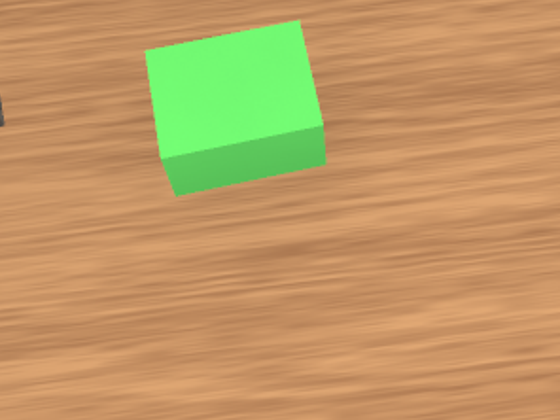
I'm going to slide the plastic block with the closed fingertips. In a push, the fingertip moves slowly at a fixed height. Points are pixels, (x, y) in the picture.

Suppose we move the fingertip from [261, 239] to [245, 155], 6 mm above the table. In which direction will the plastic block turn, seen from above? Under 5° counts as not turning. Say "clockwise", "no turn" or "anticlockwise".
no turn

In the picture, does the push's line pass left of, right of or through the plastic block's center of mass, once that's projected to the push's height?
Through it

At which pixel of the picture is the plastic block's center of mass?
[237, 108]
